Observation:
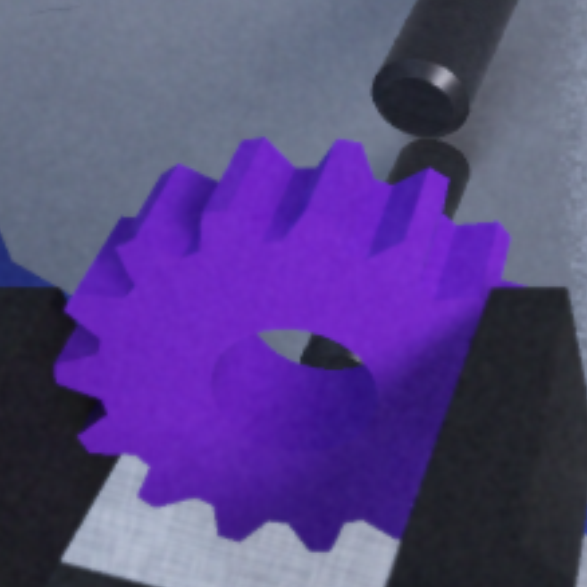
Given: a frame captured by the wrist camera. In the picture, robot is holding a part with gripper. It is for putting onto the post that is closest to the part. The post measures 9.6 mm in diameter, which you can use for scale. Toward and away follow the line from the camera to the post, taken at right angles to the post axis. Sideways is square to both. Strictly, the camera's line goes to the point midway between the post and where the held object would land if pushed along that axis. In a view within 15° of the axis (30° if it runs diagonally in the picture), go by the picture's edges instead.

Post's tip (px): x=417, y=106
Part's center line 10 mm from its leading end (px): x=295, y=390
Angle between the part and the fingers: 7 degrees
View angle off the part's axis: 40 degrees
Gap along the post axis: 29.1 mm
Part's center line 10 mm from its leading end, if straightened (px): x=284, y=398
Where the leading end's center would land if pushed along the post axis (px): x=421, y=112

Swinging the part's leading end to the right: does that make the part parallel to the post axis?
Yes

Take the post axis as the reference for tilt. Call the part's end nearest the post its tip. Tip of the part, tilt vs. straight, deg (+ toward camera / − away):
-7°

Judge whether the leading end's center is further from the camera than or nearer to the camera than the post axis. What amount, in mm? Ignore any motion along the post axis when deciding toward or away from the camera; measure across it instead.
Further, 0.5 mm
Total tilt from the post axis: 7 degrees
